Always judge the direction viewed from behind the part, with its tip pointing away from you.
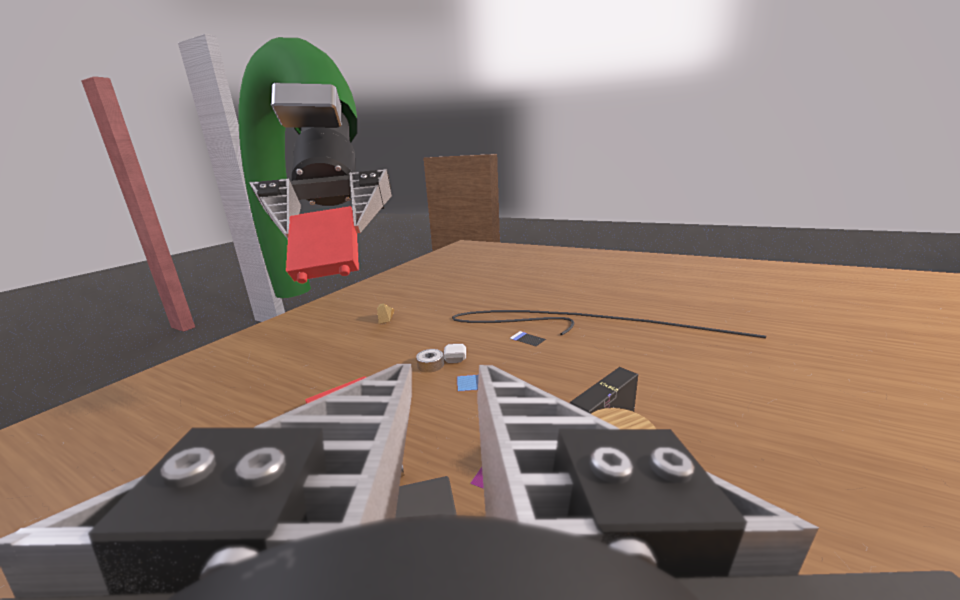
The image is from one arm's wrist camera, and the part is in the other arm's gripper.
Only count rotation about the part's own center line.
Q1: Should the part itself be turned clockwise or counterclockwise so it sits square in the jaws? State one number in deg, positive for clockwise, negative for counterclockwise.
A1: -3.8
